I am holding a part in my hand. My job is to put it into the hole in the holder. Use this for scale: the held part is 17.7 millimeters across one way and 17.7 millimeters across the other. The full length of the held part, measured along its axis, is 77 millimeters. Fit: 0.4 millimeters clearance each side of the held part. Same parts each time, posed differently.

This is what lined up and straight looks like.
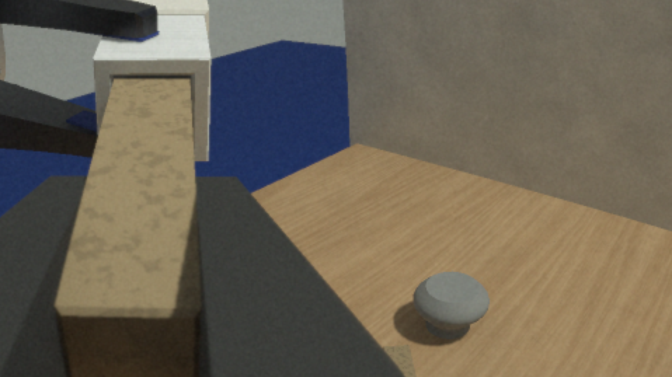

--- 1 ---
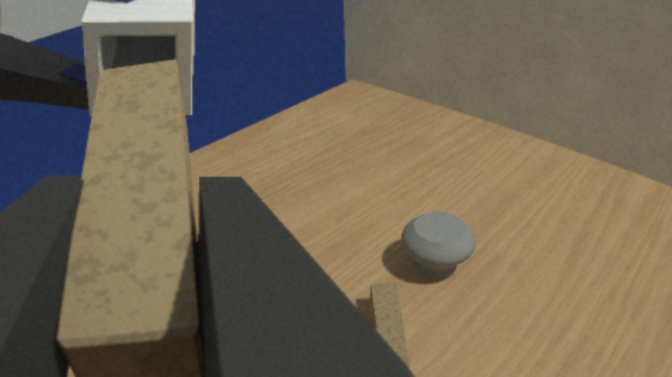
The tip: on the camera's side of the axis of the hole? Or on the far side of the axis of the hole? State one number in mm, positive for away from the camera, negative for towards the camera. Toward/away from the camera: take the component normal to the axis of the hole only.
0.5
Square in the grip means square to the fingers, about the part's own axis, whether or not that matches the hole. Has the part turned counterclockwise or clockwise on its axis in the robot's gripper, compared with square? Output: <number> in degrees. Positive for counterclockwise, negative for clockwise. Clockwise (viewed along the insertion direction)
8
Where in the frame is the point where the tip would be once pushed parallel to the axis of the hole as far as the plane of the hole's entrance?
[146, 72]

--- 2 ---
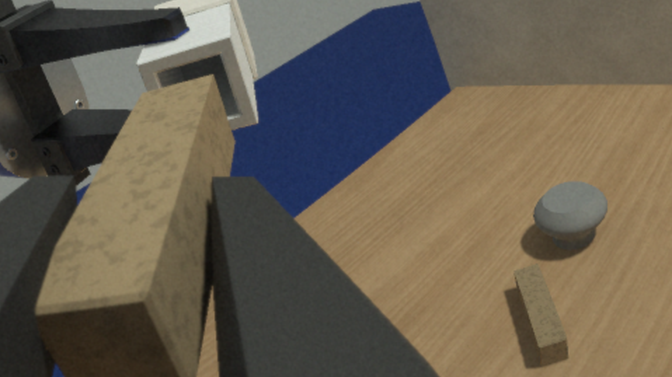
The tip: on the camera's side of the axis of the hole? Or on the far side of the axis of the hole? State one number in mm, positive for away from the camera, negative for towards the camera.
-4.2
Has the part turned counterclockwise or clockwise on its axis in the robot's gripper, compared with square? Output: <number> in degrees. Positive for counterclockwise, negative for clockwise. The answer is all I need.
19
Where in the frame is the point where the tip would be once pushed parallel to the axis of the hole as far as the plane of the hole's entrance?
[194, 79]

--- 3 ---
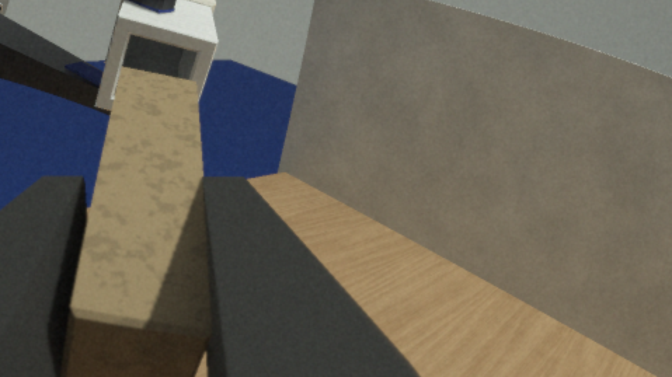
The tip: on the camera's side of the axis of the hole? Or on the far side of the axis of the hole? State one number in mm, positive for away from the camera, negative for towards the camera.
0.2
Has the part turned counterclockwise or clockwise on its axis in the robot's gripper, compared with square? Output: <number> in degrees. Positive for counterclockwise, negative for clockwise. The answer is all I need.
-13
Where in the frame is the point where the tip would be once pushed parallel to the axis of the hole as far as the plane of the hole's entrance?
[154, 76]

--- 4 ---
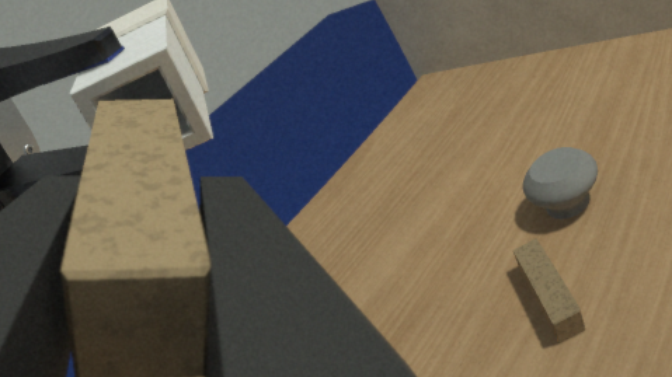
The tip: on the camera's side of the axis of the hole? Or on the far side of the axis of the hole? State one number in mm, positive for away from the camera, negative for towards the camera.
1.8
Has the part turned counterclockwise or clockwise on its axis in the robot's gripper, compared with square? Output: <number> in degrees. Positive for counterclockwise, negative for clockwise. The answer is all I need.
0
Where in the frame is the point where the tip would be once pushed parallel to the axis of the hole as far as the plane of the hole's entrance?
[137, 122]

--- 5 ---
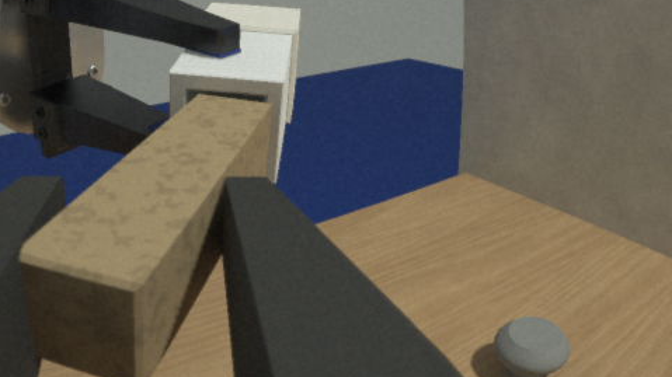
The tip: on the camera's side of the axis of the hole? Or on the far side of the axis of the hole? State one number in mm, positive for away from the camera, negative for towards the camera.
-0.7
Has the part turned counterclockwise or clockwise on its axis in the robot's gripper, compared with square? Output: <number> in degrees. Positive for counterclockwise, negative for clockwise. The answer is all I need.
-2
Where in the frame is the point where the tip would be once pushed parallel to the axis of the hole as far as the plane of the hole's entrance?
[234, 129]

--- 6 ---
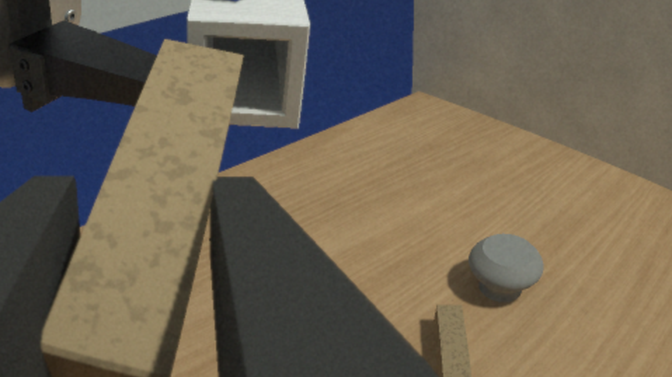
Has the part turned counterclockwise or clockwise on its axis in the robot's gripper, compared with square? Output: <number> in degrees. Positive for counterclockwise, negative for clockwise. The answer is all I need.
-6
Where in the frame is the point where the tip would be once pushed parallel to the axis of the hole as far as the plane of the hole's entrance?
[200, 73]

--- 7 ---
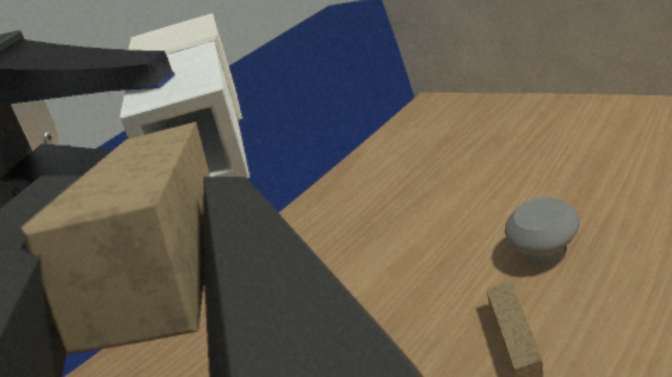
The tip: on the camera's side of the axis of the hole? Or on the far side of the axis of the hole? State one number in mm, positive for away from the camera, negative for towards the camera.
-0.5
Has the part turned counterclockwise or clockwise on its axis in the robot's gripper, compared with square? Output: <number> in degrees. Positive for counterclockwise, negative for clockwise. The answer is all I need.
15
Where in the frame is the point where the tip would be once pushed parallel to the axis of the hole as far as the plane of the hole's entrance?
[170, 147]
